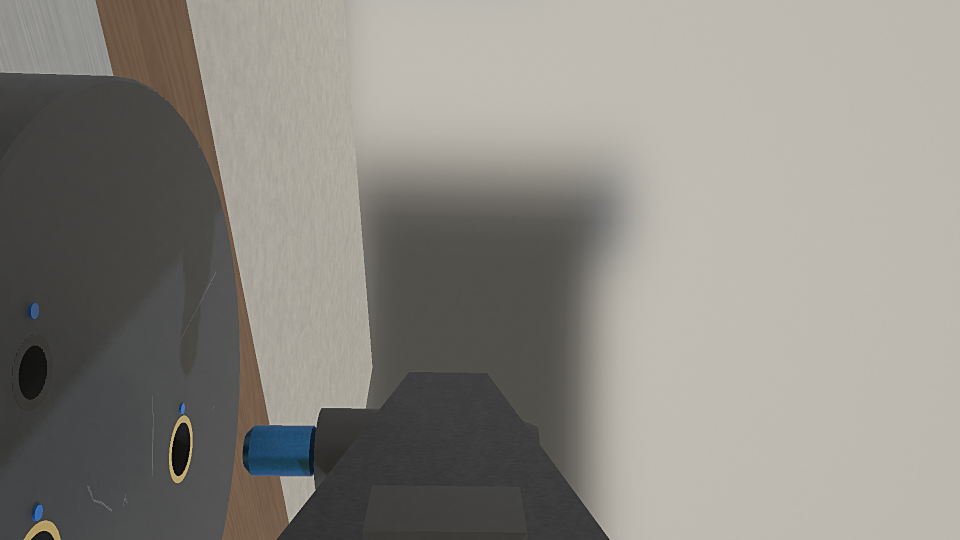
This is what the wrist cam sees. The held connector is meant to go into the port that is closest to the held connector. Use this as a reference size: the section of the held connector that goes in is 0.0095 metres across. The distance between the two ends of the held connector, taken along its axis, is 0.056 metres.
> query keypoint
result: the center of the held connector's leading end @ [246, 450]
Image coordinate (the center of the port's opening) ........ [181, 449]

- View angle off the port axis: 71°
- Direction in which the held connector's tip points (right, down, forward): [-1.00, -0.02, -0.04]
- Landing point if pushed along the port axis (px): [179, 448]
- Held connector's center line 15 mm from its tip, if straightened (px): [325, 452]
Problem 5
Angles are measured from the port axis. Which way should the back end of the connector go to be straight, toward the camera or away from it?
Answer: Toward the camera, by 2°.
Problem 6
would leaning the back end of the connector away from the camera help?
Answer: no
